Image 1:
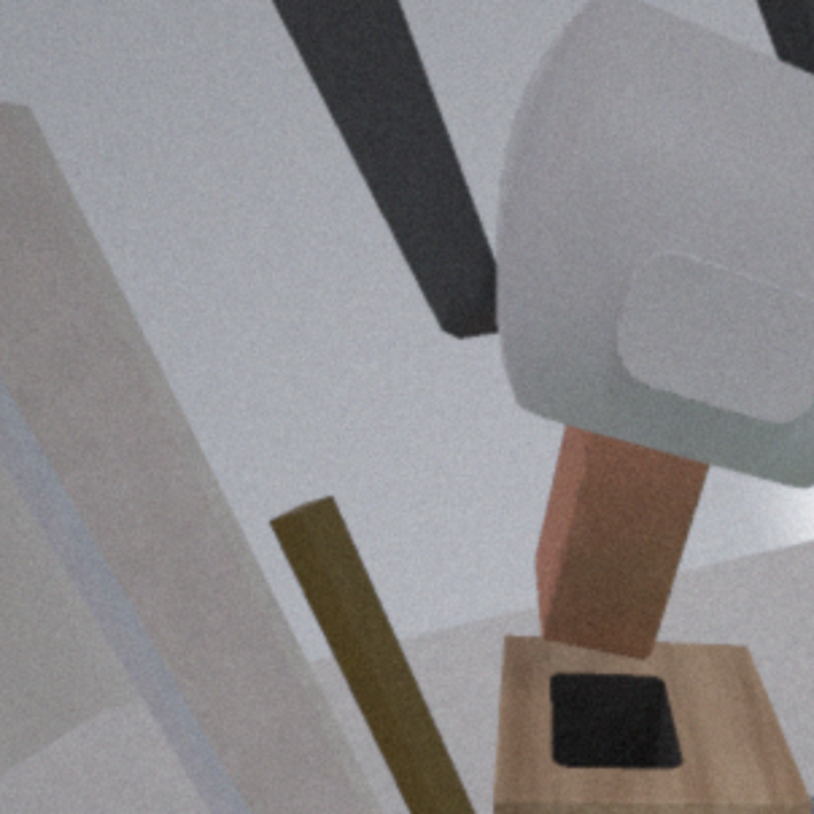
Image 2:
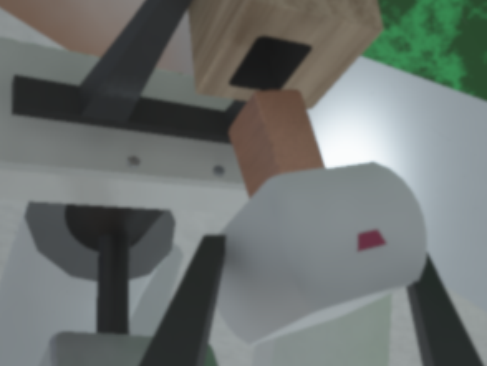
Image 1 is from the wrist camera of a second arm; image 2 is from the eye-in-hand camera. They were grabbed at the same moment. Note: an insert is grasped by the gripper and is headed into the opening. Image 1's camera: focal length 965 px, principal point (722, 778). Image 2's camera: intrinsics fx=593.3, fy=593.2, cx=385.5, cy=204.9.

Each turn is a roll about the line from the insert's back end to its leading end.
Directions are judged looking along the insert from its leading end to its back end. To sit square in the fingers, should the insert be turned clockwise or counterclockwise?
clockwise

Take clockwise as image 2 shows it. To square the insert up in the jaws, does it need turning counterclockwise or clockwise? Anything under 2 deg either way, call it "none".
counterclockwise
